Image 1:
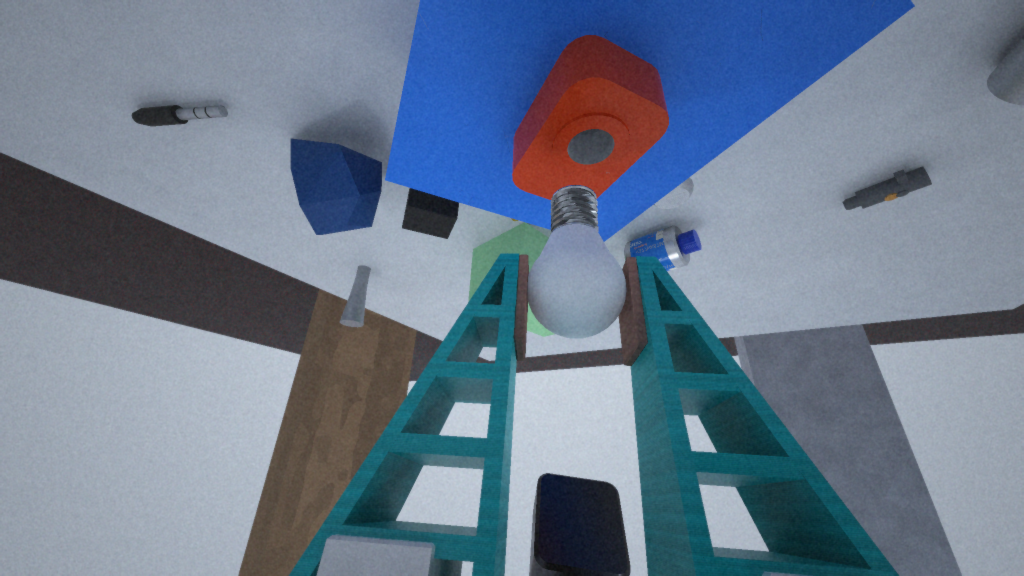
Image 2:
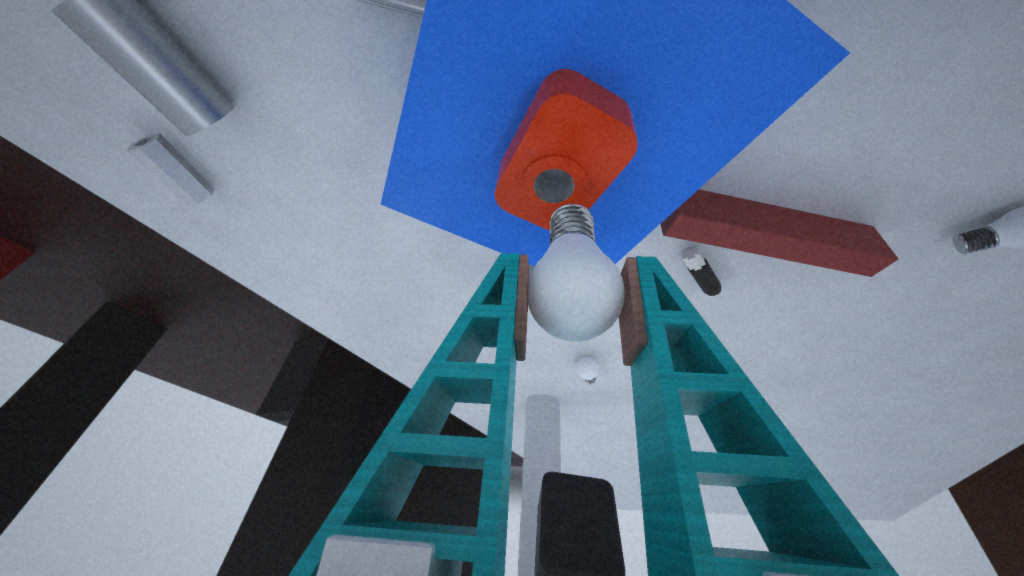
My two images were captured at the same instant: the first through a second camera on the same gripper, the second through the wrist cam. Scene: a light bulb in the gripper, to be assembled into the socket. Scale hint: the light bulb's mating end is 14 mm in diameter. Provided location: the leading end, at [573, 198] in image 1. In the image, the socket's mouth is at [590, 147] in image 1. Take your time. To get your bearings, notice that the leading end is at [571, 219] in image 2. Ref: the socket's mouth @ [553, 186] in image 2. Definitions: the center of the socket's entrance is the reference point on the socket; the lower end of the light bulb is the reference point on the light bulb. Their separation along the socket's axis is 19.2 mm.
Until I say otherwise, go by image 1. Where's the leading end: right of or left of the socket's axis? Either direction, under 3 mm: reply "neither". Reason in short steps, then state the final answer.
Leading end at [573, 198], socket at [590, 147]
Gap along the axis ≈ 19.2 mm
Pushed straight in, it lands at [571, 151]
Its miss has a component of 19.6 px left
Scale that way ≈ 3.18 px/mm
Offset = 19.6 / 3.18 = 6.2 mm
=> Left
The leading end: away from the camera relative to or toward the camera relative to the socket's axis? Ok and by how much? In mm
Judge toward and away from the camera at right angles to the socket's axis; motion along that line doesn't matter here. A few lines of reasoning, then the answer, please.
Image 1: leading end at [573, 198], socket at [590, 147]
Image 2: leading end at [571, 219], socket at [553, 186]
Let g be the gap along the axis, d the offset away from image 1's camera, and s the offset to the right in image 1
s ≈ -6.2 mm
In image 1 it looks 13.6 mm out along the axis: 0.7 g + 0.71 d + 0.02 s = 13.6
In image 2 it looks 10.1 mm out along the axis: 0.59 g - 0.8 d + 0.12 s = 10.1
Solving: g = 19.1 mm, d = 0.5 mm
=> Away, 0.5 mm
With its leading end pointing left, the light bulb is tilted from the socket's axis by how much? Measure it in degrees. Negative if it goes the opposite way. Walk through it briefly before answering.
Leading end at [573, 198]
30 mm back along its center line: [575, 289]
If it were straight, that would be at [578, 289]
The difference has a component of 3.2 px left
At about 3.8 px/mm, that's 3.2 / 3.8 = 0.8 mm
Its back end leans asin(0.8 / 30) = 2° that way, so its leading end points right
=> -2
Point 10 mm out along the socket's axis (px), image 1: [592, 171]
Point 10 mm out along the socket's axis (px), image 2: [553, 204]
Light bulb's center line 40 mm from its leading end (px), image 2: [575, 323]
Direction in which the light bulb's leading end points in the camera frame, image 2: [0.07, -0.78, 0.62]
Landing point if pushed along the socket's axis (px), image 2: [571, 183]
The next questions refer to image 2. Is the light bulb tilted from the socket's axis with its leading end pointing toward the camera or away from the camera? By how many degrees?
0°
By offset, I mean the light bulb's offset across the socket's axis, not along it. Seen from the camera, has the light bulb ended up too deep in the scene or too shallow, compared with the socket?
Too shallow
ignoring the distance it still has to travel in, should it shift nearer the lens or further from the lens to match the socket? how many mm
further from the lens, 1.1 mm
